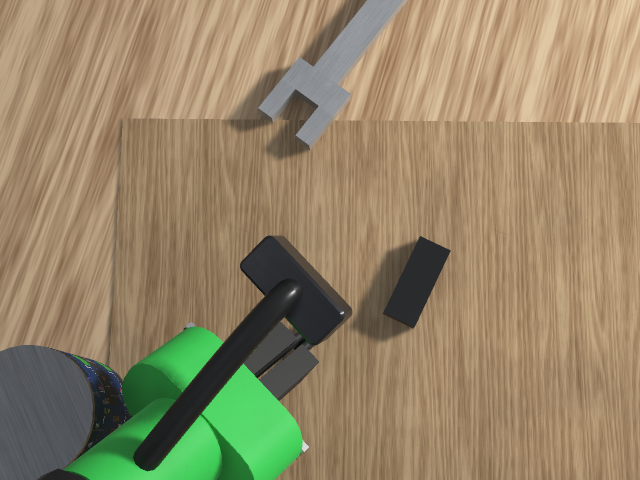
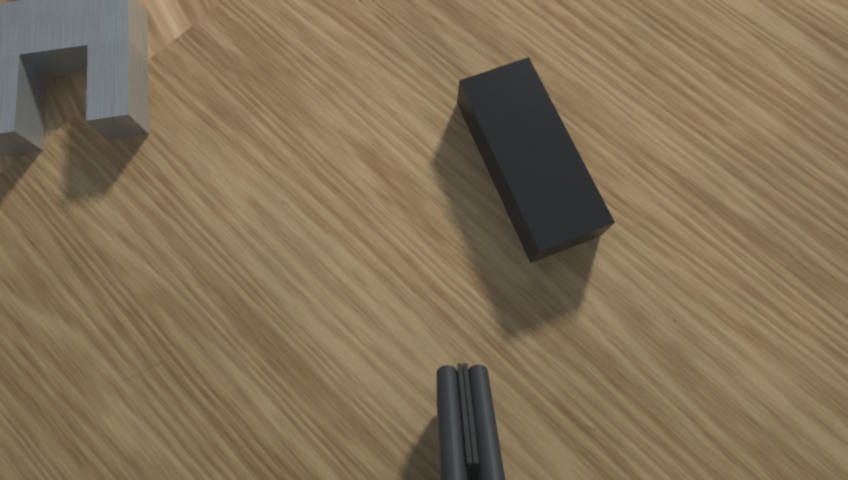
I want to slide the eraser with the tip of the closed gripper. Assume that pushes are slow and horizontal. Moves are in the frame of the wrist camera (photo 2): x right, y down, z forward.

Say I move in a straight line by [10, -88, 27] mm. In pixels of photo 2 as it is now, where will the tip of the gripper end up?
[487, 76]

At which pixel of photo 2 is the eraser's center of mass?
[529, 158]

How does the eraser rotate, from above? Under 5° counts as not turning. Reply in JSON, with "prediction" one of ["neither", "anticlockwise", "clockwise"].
{"prediction": "clockwise"}
